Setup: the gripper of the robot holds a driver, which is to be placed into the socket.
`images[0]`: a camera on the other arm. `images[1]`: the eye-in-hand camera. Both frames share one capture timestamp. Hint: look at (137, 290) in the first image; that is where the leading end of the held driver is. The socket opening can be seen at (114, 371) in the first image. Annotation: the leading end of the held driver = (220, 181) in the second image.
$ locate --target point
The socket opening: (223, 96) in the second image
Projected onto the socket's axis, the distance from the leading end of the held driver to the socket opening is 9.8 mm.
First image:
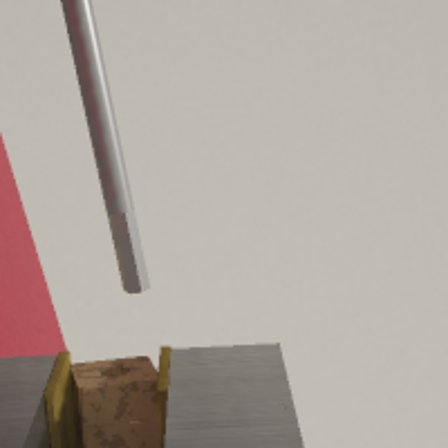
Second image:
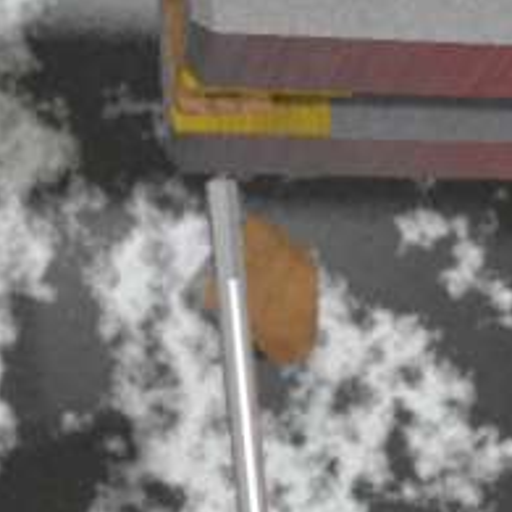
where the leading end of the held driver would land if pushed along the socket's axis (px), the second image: (212, 84)
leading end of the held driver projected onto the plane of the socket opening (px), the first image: (142, 366)
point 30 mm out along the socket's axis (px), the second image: (247, 382)
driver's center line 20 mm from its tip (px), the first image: (102, 126)
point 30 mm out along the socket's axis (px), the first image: (95, 125)
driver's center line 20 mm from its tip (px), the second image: (239, 378)
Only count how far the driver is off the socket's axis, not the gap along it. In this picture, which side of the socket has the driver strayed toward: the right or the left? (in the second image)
It has strayed toward the left.
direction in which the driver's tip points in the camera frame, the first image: [0.17, 0.90, 0.40]
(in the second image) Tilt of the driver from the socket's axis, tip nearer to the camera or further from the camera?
nearer
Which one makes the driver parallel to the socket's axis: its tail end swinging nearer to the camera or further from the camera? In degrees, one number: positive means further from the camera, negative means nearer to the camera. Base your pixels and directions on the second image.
-7.8
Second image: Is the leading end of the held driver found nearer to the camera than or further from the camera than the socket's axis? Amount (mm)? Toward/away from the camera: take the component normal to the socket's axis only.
3.6 mm nearer
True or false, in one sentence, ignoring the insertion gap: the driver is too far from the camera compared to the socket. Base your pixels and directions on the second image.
False, it is not too far from the camera.
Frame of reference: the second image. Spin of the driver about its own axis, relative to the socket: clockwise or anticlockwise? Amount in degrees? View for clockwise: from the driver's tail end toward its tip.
19.1 degrees clockwise
